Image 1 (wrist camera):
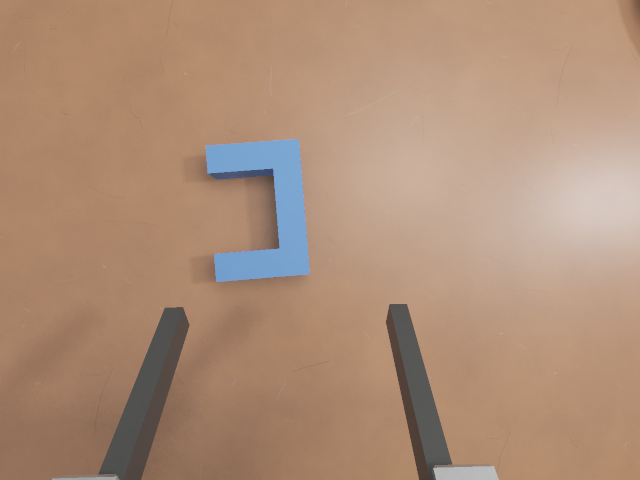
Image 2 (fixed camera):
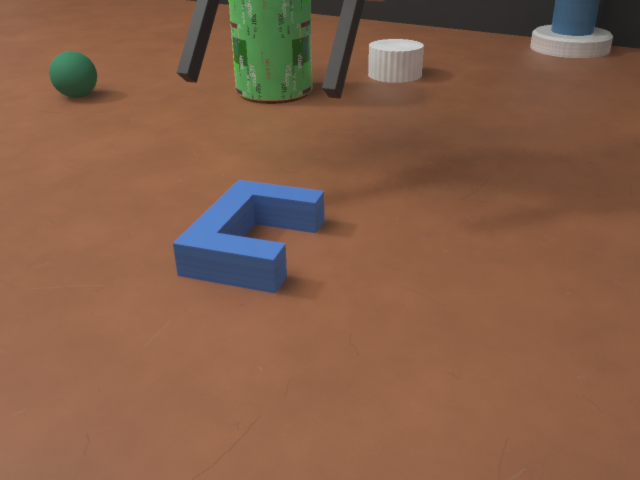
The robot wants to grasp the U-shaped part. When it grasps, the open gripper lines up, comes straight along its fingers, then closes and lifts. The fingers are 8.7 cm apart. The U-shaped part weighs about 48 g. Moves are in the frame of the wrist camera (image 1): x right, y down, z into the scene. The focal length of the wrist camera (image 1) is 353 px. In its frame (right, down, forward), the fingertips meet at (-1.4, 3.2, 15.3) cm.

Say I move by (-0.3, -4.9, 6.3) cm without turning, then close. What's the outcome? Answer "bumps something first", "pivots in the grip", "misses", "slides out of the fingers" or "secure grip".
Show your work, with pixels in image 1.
Open fingertips: (221, 213) and (363, 212)
Their height above the table: 1.4 cm
Way in: clear.
The fingers overlap it by 1.3 cm from their tips.
Width at the pads: 1.7 cm
Once gripped, the pads press on it head-on.
Weight: about 48 g
Center of mass: (269, 210)
The pads can hold that.
Answer: secure grip

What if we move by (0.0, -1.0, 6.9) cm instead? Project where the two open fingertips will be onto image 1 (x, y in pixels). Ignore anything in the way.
(228, 275) and (366, 274)

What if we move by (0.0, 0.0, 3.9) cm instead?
(214, 300) and (373, 297)

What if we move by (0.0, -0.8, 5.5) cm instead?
(222, 281) and (370, 279)

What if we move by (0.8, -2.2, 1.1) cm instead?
(212, 262) and (399, 260)

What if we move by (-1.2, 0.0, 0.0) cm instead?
(159, 315) and (360, 312)

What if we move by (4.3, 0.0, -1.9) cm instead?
(281, 326) and (509, 322)

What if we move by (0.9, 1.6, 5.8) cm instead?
(237, 320) and (383, 318)

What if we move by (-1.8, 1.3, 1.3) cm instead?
(157, 338) and (343, 334)
